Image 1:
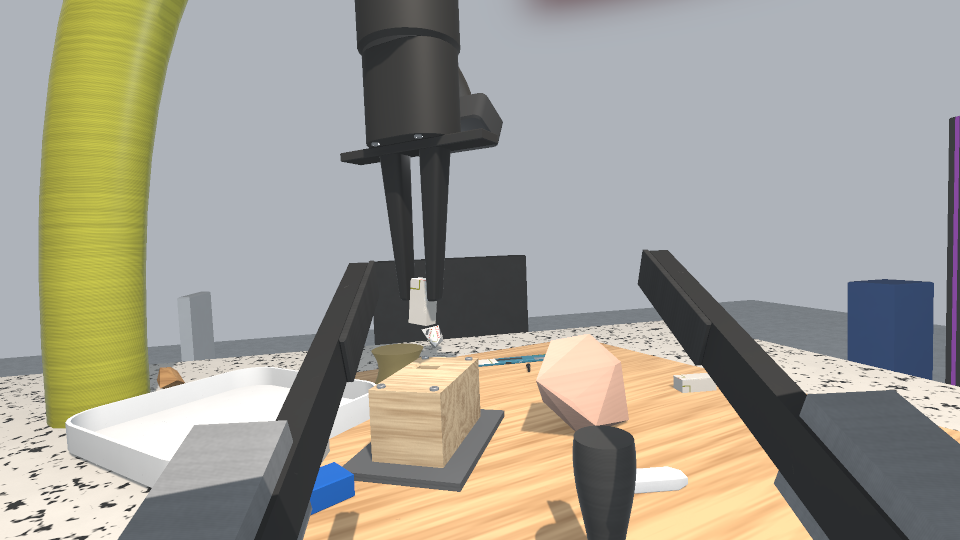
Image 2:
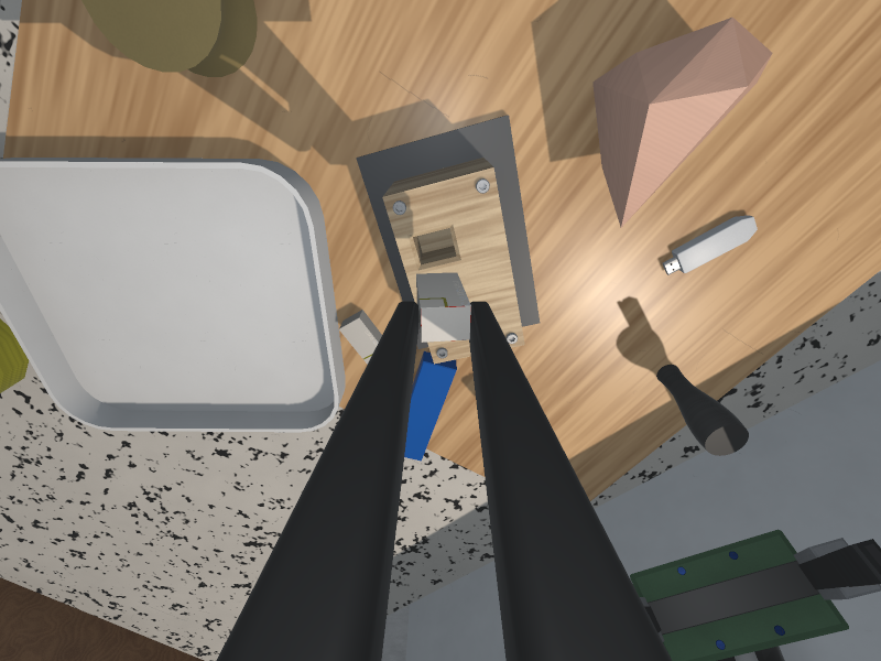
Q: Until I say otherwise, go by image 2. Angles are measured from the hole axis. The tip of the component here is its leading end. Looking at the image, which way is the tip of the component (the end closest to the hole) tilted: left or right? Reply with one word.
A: left
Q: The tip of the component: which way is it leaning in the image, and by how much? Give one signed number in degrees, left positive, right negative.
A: 6°
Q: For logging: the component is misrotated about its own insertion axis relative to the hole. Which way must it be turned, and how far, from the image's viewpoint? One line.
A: counterclockwise 14 degrees
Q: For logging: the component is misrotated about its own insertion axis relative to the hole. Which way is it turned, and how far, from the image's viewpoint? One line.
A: clockwise 14 degrees
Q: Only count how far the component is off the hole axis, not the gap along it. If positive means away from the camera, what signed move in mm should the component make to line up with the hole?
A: -5.4 mm
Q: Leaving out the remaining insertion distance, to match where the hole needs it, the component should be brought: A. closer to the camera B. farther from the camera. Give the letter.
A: A
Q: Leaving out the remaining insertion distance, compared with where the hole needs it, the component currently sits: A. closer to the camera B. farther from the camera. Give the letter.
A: B
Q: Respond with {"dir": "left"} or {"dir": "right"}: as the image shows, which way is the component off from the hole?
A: {"dir": "right"}
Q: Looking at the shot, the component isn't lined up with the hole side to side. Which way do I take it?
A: Left
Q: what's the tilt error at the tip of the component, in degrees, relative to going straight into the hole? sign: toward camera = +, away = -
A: -2°
